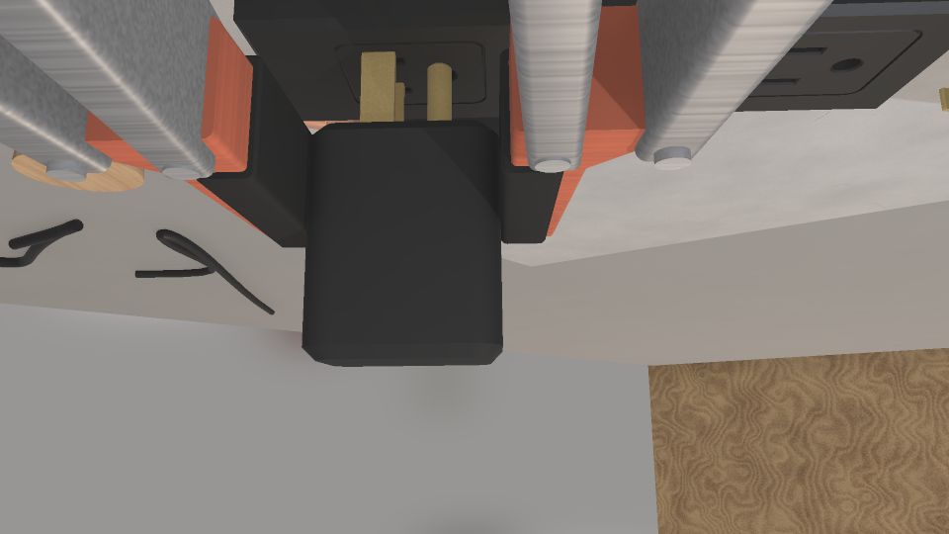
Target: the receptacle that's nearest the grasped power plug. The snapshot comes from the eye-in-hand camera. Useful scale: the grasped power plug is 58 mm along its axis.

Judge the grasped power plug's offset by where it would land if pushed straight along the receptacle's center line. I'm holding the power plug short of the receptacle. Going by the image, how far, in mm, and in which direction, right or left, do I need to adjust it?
1.1 mm, right
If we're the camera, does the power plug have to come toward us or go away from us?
away from us
